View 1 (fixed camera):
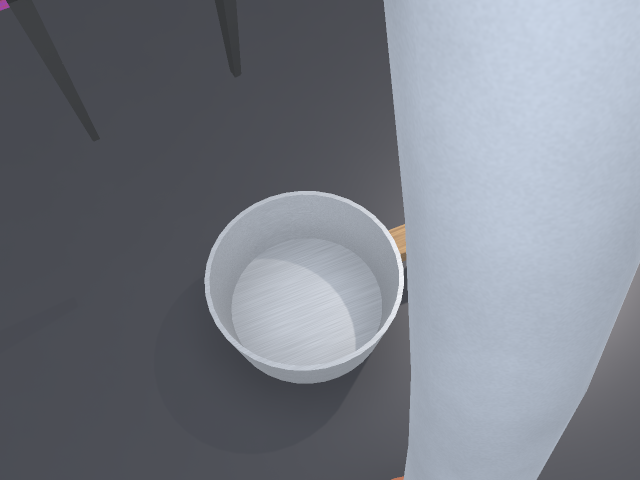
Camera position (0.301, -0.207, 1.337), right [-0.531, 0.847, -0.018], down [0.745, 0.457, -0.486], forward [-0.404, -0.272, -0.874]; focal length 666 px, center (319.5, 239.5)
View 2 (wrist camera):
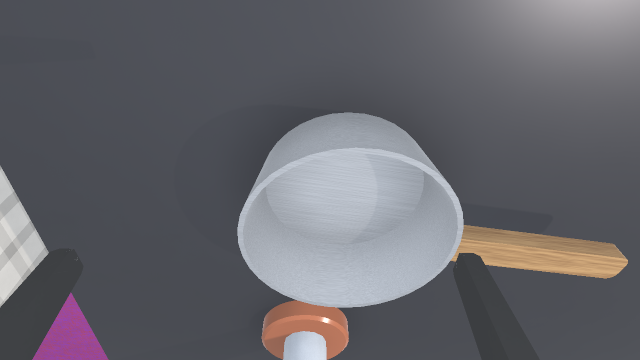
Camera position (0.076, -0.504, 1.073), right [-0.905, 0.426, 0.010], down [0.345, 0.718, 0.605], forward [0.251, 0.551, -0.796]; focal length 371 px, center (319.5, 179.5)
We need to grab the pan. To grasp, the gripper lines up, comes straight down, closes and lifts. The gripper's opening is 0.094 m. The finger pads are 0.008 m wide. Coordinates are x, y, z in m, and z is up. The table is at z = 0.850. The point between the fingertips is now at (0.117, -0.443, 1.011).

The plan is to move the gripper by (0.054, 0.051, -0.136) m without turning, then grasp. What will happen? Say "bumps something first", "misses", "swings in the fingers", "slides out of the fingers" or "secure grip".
swings in the fingers

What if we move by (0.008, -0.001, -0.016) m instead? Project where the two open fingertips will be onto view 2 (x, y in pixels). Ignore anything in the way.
(83, 219) and (410, 223)

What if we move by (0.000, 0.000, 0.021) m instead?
(27, 336) and (485, 338)

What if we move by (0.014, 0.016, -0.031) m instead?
(130, 227) and (399, 230)

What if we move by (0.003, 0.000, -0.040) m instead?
(133, 167) and (411, 172)

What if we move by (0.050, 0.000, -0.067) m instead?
(71, 170) and (292, 174)

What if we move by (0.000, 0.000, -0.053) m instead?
(153, 144) and (412, 148)
